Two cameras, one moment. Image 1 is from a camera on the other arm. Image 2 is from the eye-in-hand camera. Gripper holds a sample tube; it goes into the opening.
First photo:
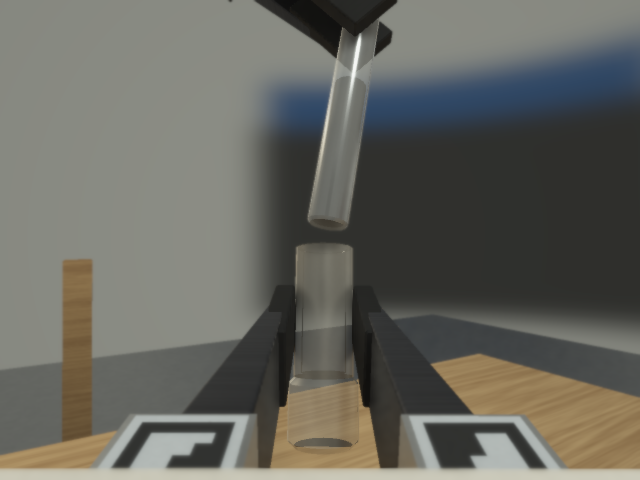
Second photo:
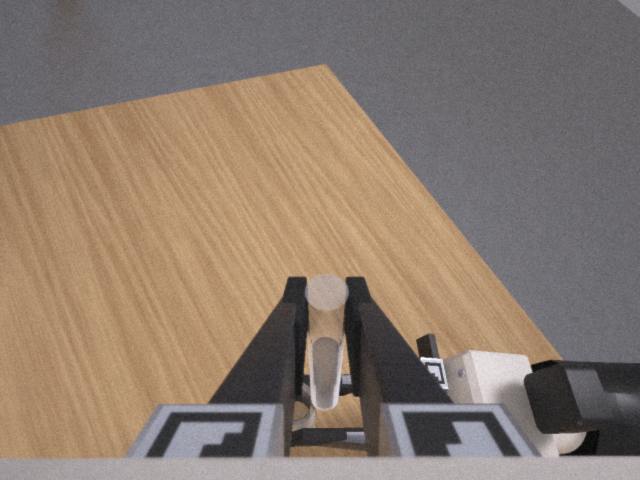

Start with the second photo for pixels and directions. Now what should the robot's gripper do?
Tilt the sample tube's rear end 2° right and 9° toward the bottom of the picture, pivoting on its tip. Shift the sample tube 13 mm left and 2 mm toward the bottom of the picture. Then push it straight in.
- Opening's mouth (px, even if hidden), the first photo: x=324, y=248
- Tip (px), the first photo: x=327, y=225
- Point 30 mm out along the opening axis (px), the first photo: x=324, y=164
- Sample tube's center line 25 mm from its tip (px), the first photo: x=339, y=150
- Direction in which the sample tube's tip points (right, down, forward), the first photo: [-0.16, 0.95, -0.25]
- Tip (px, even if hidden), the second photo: x=324, y=397
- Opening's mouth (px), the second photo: x=295, y=402
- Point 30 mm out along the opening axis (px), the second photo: x=293, y=389
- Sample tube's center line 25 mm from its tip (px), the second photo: x=325, y=375
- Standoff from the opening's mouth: 5 mm
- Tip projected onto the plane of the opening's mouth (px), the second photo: x=324, y=399
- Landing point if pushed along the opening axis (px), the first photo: x=327, y=239
